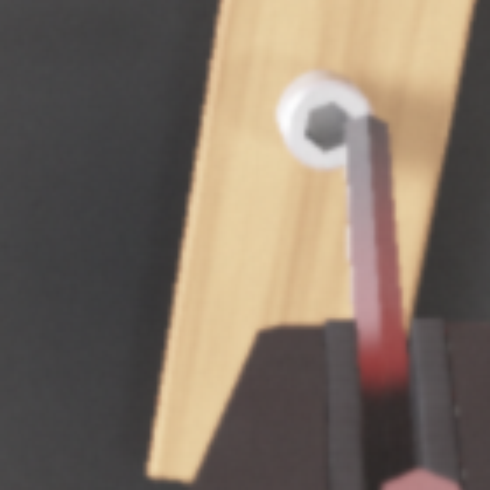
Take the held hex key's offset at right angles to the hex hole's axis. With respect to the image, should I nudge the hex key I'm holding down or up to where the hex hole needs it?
down

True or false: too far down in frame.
False

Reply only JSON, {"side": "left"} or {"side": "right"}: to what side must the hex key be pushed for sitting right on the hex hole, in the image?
{"side": "left"}

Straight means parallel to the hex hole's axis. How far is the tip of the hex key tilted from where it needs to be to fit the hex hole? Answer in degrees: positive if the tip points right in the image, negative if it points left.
+4.3°

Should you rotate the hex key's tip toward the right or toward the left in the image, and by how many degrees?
Toward the left, 4.3°

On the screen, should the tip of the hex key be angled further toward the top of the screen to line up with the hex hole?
No

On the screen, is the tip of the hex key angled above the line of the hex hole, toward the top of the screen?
Yes

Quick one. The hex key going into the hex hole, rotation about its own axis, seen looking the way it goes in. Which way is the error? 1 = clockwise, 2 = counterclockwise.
2
